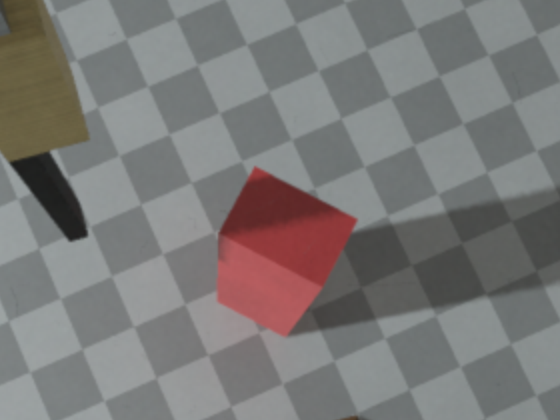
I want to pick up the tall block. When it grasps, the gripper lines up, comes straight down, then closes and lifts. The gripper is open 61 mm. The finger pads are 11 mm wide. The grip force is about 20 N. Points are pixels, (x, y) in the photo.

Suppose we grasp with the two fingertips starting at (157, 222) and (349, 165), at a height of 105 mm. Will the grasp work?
No
